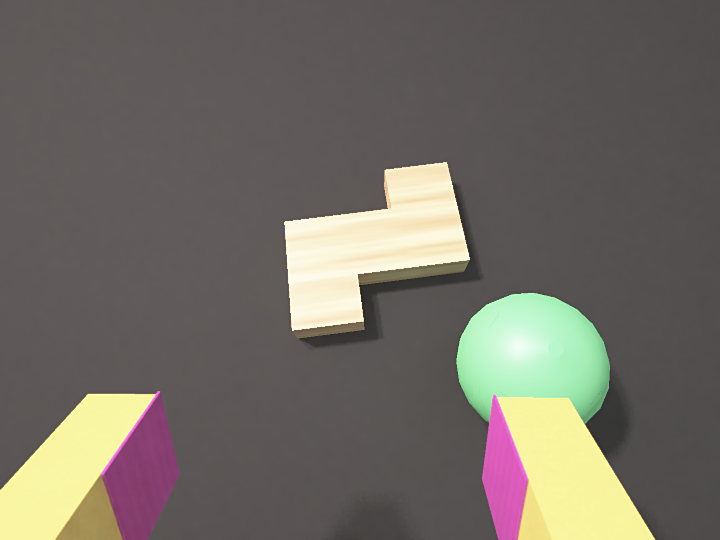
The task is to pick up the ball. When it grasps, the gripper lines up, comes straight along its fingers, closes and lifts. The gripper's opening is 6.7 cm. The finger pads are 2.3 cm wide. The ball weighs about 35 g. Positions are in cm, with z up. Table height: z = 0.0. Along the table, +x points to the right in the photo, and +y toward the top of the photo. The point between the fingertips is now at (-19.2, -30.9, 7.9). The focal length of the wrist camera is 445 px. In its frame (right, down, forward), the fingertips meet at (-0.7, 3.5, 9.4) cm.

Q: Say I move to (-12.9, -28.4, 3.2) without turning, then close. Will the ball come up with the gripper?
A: Yes

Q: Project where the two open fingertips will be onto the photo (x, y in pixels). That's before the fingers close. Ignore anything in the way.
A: (434, 355) and (643, 356)

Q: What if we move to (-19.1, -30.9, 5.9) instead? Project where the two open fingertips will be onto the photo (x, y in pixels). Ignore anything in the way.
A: (207, 436) and (472, 440)

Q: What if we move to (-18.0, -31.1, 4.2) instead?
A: (264, 445) and (500, 448)

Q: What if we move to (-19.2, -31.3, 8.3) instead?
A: (159, 451) and (493, 455)
